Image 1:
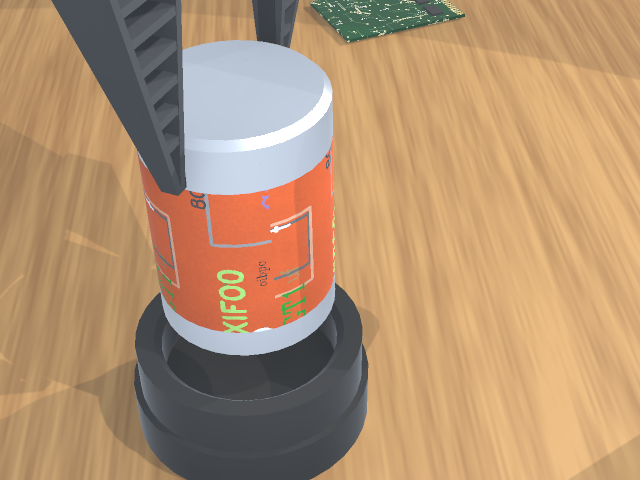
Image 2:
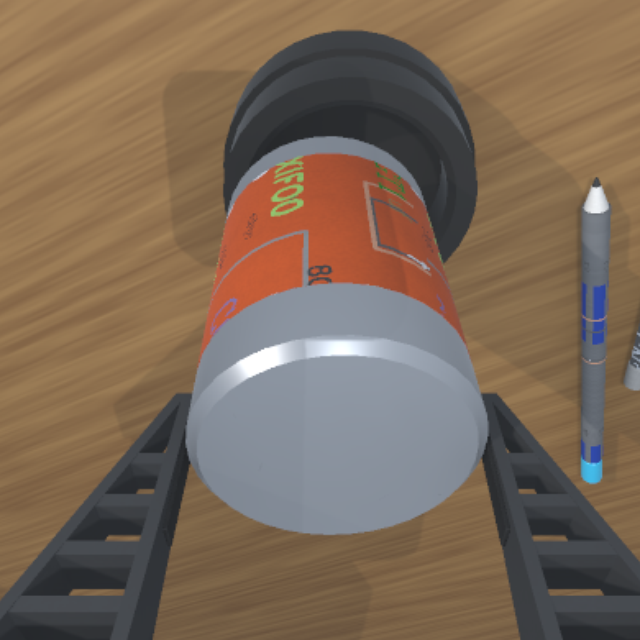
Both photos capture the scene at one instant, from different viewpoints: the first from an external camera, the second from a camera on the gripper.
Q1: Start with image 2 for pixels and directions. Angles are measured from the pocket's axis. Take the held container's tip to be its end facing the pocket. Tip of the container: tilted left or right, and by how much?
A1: Left by 2°
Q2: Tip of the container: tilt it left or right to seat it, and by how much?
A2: Right by 2°
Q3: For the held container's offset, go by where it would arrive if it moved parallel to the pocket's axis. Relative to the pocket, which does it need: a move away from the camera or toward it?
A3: toward
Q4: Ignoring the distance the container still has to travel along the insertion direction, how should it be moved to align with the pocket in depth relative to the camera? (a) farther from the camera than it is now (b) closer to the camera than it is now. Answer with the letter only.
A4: b
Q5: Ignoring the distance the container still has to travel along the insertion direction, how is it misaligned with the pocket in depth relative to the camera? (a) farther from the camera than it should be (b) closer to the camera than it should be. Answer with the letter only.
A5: a
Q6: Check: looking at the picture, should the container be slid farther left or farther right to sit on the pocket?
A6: Farther right
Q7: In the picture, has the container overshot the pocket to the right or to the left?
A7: It has overshot to the left.
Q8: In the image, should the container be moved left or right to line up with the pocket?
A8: Right
